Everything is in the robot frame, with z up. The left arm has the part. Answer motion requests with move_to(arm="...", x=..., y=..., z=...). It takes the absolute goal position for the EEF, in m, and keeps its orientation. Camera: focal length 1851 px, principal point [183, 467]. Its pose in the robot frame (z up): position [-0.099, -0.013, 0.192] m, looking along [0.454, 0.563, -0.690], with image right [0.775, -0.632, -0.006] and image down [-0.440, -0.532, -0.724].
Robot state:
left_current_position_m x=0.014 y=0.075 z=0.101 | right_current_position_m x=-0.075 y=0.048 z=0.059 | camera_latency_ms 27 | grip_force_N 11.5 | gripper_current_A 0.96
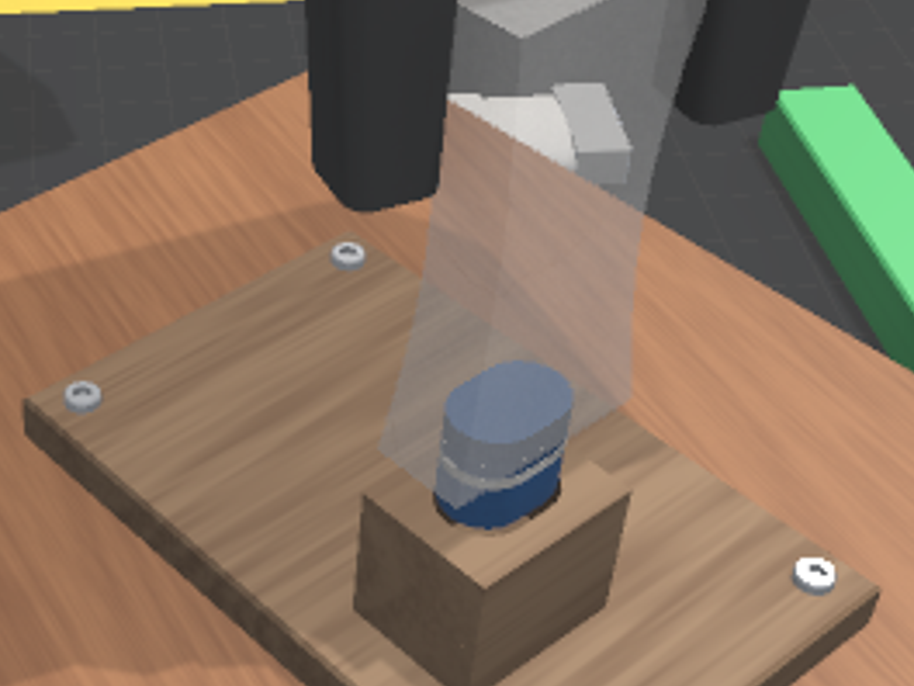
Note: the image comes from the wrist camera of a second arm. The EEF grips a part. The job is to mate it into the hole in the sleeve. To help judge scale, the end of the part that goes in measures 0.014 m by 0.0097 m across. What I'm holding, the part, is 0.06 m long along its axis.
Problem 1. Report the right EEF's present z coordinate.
0.059
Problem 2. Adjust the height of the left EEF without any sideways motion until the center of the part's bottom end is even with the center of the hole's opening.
move_to(arm="left", x=0.014, y=0.075, z=0.101)
